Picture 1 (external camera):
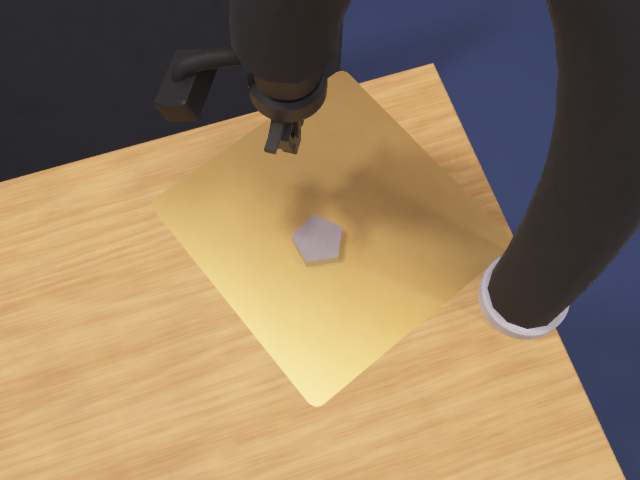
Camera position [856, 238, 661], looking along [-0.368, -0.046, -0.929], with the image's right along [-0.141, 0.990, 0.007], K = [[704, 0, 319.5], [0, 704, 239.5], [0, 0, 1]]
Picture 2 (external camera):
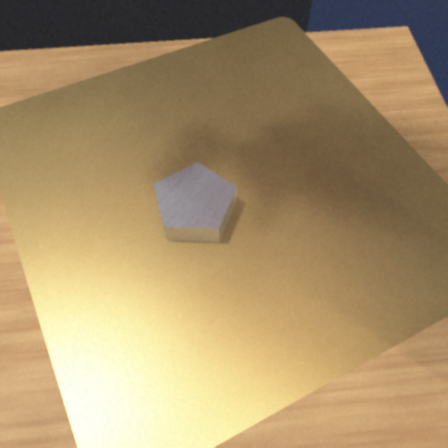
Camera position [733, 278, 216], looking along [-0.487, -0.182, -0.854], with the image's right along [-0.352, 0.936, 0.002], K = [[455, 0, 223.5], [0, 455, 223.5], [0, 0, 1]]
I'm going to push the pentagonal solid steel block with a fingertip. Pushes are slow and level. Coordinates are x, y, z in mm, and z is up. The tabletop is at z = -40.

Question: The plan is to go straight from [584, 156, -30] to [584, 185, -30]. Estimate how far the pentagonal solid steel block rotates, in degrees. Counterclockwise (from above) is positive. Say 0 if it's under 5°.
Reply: 0
